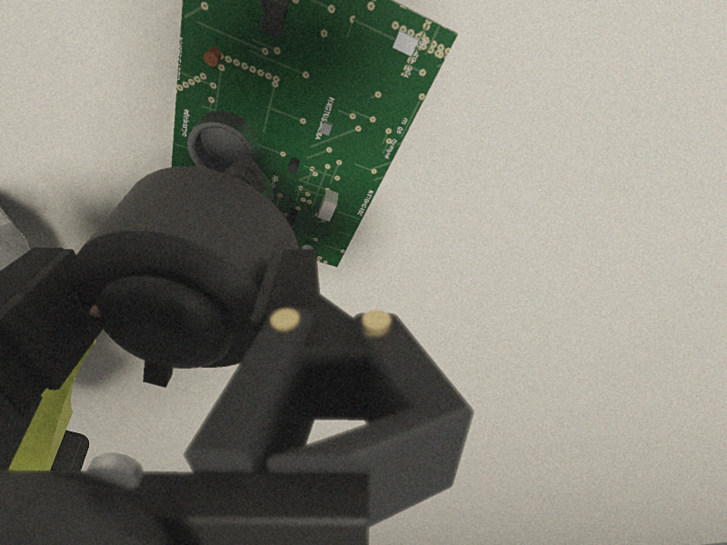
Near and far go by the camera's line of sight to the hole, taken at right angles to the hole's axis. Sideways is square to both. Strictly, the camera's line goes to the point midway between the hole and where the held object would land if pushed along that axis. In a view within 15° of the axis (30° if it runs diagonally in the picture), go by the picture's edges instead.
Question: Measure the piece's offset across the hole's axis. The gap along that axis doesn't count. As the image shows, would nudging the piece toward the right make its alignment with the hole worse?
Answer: Yes

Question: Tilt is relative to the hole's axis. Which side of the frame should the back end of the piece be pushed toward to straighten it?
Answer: Right

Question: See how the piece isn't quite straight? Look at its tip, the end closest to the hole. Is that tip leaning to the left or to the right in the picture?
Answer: Right

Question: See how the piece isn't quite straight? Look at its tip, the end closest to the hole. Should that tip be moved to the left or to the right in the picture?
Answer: Left

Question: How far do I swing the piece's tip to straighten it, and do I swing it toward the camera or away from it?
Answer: 3°, toward the camera

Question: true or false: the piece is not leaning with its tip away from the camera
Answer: false
